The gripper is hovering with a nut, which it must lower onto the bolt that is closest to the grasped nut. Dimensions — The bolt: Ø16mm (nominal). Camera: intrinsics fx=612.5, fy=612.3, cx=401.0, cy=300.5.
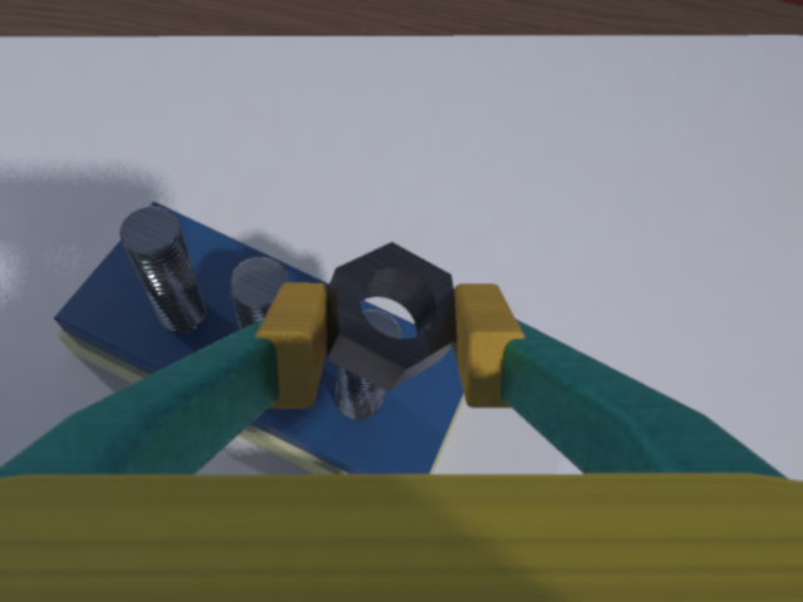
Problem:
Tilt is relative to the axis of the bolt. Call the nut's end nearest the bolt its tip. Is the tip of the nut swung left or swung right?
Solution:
It's swung left.
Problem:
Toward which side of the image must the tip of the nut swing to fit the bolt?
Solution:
Right
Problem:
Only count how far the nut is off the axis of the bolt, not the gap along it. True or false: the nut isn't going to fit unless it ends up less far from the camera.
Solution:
False
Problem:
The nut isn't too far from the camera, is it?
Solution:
No, it isn't.
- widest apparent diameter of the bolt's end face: 55 px
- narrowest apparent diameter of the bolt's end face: 49 px
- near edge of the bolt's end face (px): [367, 359]
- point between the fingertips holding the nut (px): [390, 315]
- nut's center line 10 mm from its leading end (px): [394, 310]
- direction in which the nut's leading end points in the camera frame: [-0.28, 0.45, 0.85]
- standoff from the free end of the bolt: 23 mm
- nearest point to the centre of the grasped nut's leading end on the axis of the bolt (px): [382, 294]
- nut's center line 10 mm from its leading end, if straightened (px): [387, 309]
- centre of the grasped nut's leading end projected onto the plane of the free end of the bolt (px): [372, 366]
